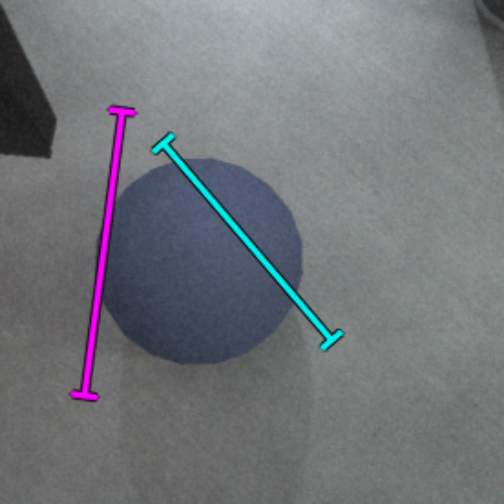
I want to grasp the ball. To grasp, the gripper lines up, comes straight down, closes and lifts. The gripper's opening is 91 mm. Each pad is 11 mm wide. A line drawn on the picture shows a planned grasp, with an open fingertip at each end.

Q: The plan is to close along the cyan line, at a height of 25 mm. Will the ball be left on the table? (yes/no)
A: no
